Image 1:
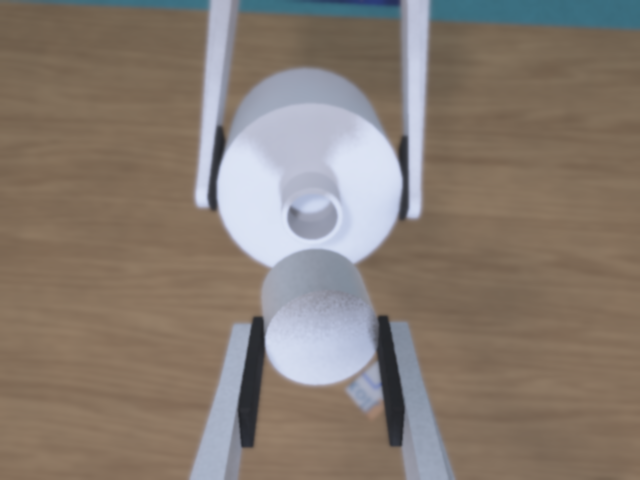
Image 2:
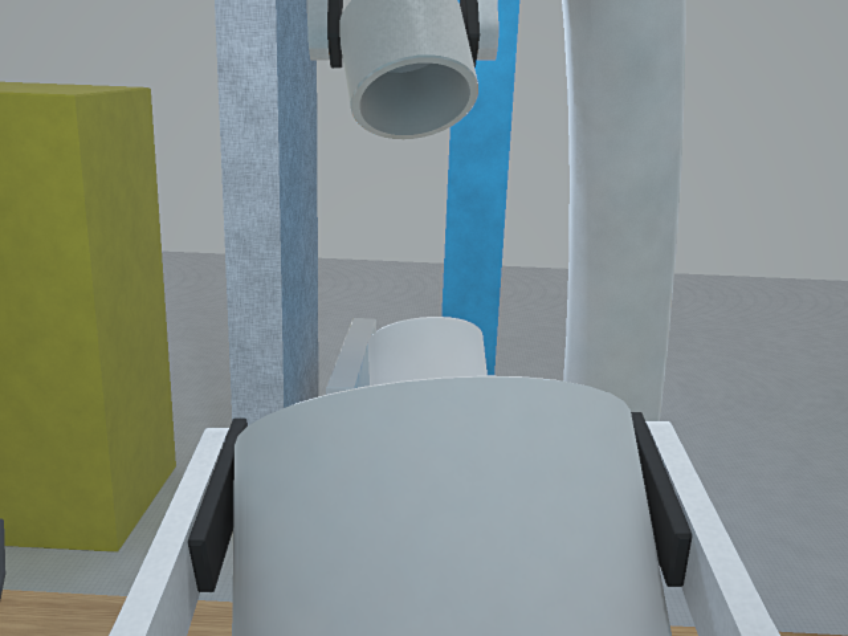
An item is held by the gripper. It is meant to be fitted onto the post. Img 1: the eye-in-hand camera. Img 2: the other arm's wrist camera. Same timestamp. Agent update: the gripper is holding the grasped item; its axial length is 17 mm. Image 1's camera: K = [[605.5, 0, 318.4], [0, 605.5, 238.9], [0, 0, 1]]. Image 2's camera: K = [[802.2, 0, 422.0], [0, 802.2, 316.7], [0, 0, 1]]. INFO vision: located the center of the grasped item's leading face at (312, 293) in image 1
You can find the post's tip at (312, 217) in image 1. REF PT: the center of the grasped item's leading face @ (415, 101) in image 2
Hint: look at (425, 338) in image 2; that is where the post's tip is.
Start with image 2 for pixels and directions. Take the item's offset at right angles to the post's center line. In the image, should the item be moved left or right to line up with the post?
Left
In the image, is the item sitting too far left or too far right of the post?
Right
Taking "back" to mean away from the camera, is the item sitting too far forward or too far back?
too far forward
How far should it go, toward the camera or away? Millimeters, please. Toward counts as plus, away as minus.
-2 mm
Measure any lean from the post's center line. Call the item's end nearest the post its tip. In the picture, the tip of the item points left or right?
right
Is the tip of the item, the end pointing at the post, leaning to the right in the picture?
Yes
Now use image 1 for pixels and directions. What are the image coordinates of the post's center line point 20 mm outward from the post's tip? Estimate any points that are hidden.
(315, 249)
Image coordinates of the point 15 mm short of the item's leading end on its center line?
(321, 332)
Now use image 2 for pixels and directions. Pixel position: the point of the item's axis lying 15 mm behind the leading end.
(402, 36)
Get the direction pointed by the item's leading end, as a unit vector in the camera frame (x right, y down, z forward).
[0.16, 0.91, -0.38]
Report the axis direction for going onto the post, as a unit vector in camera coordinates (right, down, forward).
[0.08, 0.92, -0.39]
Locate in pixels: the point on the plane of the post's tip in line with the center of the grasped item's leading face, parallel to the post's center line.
(436, 332)
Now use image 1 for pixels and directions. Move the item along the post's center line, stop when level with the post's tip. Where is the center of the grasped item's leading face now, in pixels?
(306, 210)
